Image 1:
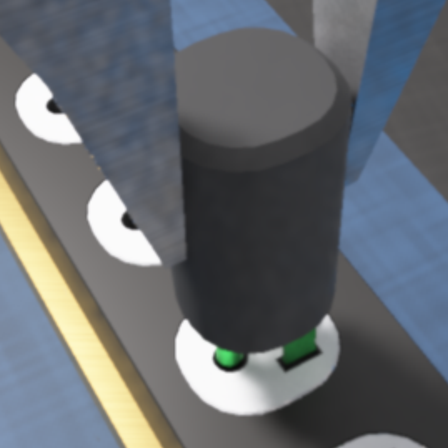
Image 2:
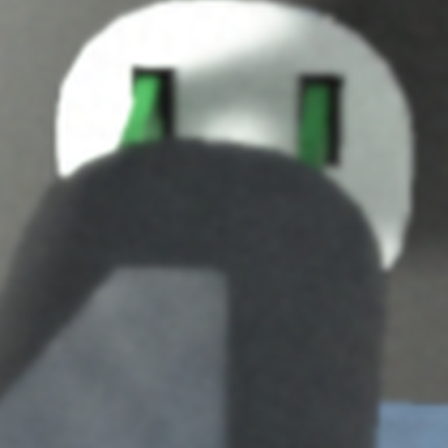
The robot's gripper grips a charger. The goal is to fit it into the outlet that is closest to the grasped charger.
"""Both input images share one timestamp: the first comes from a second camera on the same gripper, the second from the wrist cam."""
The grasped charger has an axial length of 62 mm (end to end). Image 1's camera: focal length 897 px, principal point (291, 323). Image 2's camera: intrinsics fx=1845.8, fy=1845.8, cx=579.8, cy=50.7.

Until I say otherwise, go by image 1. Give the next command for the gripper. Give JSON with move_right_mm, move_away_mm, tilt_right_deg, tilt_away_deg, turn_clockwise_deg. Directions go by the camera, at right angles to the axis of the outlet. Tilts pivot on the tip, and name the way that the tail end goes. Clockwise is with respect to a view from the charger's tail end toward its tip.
{"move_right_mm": 0.1, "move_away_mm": -0.2, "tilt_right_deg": 0, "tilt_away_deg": 0, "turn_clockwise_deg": 0}
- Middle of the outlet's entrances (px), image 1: (257, 343)
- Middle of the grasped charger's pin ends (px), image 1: (257, 342)
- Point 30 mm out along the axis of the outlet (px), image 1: (254, 241)
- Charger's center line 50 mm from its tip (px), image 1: (249, 150)
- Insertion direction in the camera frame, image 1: [-0.01, 0.55, 0.83]
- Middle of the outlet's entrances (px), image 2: (236, 173)
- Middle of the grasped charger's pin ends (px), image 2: (233, 174)
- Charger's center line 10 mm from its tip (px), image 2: (217, 244)
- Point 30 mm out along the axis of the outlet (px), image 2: (181, 413)
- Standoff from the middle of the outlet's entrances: 0 mm
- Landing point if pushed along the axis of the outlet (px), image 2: (233, 173)
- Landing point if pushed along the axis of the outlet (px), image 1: (257, 342)
